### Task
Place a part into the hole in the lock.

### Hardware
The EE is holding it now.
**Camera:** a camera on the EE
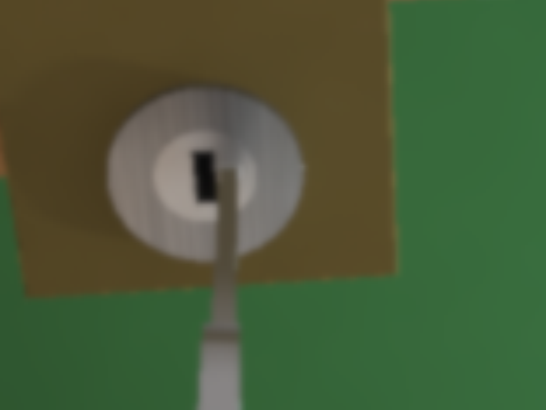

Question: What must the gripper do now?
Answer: Tilt the part's rear end 11° to the near side, pivoting on its leading end. Twist it 5° counterclockwise, as seen from its rear end. Shift the part 3.1 mm left and 2.1 mm to the far side. Then push it straight in.
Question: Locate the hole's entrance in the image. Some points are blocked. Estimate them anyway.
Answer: (205, 176)
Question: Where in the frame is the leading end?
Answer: (229, 172)
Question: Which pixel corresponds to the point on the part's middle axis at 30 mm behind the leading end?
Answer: (222, 375)
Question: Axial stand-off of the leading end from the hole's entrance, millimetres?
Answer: 2.2 mm
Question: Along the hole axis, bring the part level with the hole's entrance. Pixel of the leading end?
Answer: (229, 163)
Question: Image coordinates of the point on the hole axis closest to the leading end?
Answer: (204, 186)
